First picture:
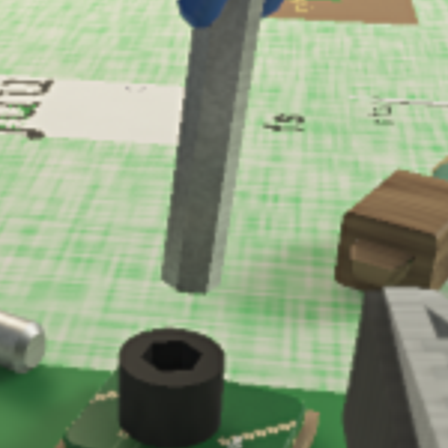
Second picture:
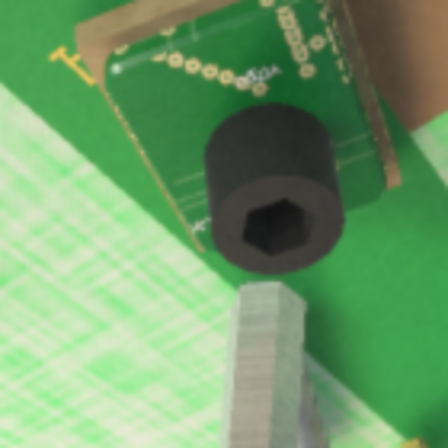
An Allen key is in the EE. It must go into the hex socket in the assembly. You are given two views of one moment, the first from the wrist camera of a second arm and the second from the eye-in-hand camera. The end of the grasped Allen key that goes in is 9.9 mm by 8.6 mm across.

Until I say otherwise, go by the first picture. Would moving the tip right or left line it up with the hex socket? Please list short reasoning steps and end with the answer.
Tip at (189,285), hex socket at (172,355)
Gap along the axis ≈ 13.0 mm
Pushed straight in, it lands at (186,351)
Its miss has a component of 14.1 px right
Scale that way ≈ 5.89 px/mm
Offset = 14.1 / 5.89 = 2.4 mm
=> Left
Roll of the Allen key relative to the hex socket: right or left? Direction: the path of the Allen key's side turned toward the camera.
Left
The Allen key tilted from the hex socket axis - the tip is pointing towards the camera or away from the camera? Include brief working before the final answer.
If it were straight, the Allen key would be seen about 61° from end-on
It's seen about 69° from end-on
Its rear end leans 69 - 61 = 8° away from the camera, so its tip points towards the camera
=> Towards
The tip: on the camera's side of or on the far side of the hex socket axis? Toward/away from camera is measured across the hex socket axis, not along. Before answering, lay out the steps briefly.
The first picture: tip at (189,285), hex socket at (172,355)
The second picture: tip at (267,301), hex socket at (278,228)
Let g be the gap along the axis, d the offset away from the first picture's camera, and s the offset to the right in the first picture
s ≈ 2.4 mm
In the first picture it looks 11.7 mm out along the axis: 0.84 g + 0.54 d = 11.7
In the second picture it looks -2.6 mm across the axis (right is positive): -0.84 d - 0.55 s = -2.6
Solving: g = 12.9 mm, d = 1.5 mm
=> Far side
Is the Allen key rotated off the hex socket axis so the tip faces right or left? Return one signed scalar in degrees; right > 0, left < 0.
-5
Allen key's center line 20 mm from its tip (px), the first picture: (206,166)
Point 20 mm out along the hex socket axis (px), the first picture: (176,250)
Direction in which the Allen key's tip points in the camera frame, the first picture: [-0.10, 0.90, 0.43]
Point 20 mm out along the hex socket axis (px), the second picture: (294,348)
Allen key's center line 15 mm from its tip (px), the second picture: (261,398)
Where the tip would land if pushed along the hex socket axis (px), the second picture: (258,224)
